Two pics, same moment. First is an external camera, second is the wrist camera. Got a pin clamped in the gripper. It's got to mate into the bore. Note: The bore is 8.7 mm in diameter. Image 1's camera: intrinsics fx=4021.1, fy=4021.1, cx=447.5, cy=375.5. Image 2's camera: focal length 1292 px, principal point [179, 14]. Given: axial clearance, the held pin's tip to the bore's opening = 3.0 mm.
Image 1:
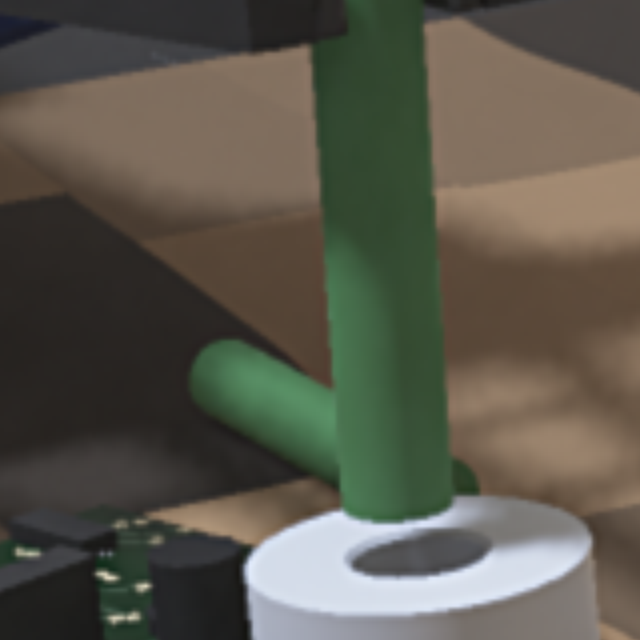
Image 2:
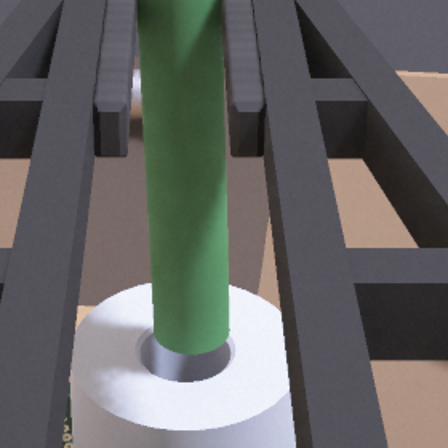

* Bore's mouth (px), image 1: [418, 552]
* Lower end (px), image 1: [398, 505]
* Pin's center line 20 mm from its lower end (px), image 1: [377, 199]
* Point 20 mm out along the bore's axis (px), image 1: [388, 249]
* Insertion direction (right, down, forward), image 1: [0.09, 0.95, 0.29]
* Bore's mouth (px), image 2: [185, 348]
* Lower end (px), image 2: [191, 329]
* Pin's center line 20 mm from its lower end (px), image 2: [184, 142]
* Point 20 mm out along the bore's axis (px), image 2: [185, 166]
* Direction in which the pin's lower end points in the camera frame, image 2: [0.04, 0.91, 0.41]
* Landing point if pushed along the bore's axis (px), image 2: [191, 355]
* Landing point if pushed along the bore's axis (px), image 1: [402, 550]
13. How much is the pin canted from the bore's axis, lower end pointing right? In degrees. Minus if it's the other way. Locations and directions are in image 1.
-2
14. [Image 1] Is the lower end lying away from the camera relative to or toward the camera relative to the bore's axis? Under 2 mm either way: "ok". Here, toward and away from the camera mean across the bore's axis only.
ok
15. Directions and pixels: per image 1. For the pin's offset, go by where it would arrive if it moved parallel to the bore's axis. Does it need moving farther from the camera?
No.
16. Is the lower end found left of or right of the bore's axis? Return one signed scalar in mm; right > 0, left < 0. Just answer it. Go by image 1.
-1.0
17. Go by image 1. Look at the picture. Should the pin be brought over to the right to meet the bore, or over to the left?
right
